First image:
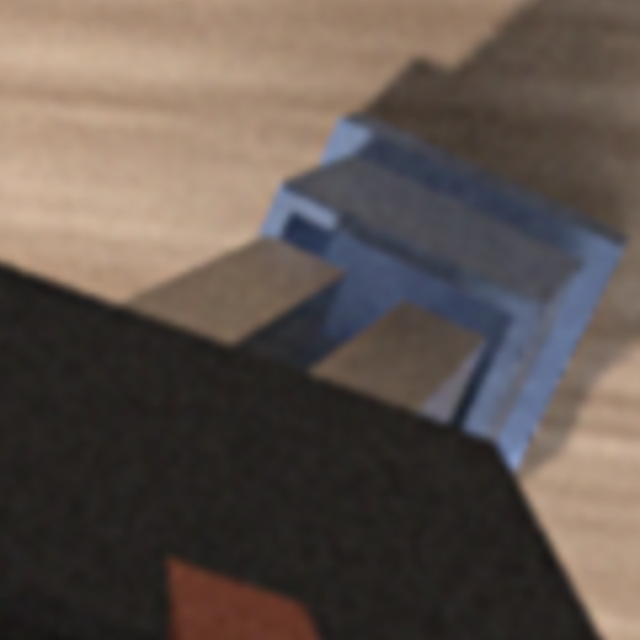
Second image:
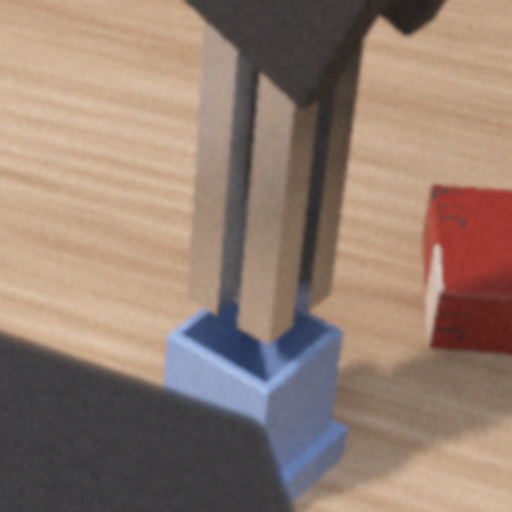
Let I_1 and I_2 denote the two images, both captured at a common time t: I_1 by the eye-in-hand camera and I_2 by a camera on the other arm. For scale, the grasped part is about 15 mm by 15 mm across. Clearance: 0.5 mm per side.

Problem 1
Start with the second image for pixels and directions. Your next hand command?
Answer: It's lined up and straight, so slide it straight in.
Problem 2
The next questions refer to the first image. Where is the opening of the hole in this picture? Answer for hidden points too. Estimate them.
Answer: (352, 372)
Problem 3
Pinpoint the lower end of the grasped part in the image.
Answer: (327, 393)
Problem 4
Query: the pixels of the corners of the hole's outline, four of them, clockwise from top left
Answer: (290, 209), (516, 316), (412, 533), (198, 426)
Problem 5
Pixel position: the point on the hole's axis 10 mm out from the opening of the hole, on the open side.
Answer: (315, 403)
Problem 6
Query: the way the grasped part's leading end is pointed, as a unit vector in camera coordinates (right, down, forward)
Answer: [0.31, -0.21, 0.93]
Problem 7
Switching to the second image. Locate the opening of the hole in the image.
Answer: (255, 331)
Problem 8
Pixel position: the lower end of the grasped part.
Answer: (259, 296)
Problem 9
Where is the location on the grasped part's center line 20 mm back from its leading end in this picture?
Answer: (269, 187)
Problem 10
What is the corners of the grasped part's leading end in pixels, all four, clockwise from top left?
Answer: (187, 298), (250, 251), (330, 294), (268, 344)
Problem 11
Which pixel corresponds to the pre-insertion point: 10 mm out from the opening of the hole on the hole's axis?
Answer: (260, 280)
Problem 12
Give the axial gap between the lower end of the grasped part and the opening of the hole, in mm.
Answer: 6.9
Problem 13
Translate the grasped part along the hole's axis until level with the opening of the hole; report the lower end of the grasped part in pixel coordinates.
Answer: (255, 331)
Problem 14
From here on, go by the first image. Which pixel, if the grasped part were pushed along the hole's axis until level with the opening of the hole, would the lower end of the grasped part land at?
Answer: (352, 372)
